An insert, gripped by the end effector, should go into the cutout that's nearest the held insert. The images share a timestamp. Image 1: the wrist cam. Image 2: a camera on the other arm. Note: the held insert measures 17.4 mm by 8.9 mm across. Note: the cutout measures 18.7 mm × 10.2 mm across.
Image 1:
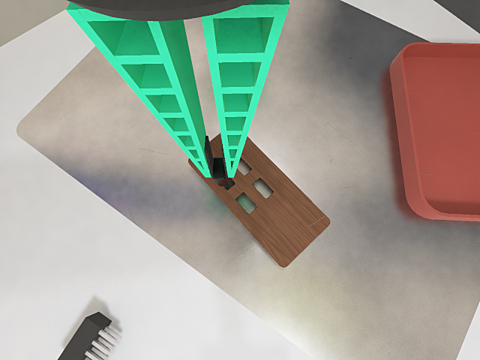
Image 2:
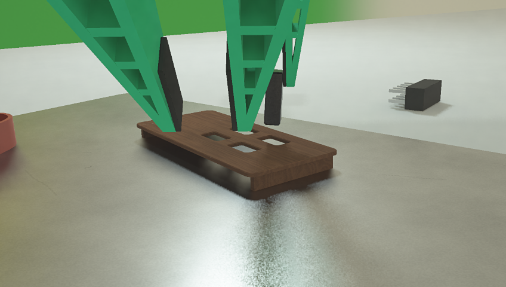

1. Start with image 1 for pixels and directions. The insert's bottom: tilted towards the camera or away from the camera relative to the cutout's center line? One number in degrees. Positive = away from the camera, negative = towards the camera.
3

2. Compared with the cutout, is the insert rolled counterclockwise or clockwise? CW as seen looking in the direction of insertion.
Clockwise

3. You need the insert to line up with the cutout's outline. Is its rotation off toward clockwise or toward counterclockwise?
It's off toward clockwise.

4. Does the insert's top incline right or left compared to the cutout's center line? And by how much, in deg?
Left, 4 degrees

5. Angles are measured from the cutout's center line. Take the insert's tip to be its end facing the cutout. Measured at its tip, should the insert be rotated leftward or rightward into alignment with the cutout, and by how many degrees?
Leftward, 4°

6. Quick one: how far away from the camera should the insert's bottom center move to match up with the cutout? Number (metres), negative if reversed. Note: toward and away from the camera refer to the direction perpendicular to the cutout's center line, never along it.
0.0004

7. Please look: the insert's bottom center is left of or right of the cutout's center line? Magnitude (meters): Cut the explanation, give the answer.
Right, 0.0002 m
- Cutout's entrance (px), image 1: (224, 179)
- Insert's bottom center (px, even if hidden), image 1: (224, 176)
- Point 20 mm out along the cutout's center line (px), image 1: (222, 172)
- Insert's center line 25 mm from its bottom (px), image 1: (219, 169)
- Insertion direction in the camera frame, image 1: [0.02, 0.26, 0.97]
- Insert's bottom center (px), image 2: (272, 122)
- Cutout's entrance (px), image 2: (273, 140)
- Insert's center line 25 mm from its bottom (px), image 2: (275, 77)
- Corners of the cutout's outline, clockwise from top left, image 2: (256, 138), (270, 135), (291, 141), (276, 145)
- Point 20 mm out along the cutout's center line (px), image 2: (272, 105)
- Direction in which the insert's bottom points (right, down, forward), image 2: [-0.04, 0.97, 0.23]
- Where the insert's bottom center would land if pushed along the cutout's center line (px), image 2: (272, 139)
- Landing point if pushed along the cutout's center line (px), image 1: (225, 179)

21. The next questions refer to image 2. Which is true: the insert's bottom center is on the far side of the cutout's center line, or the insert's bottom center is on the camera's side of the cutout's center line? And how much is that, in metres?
Far side, 0.0003 m

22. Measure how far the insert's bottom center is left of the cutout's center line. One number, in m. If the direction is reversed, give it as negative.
0.0003
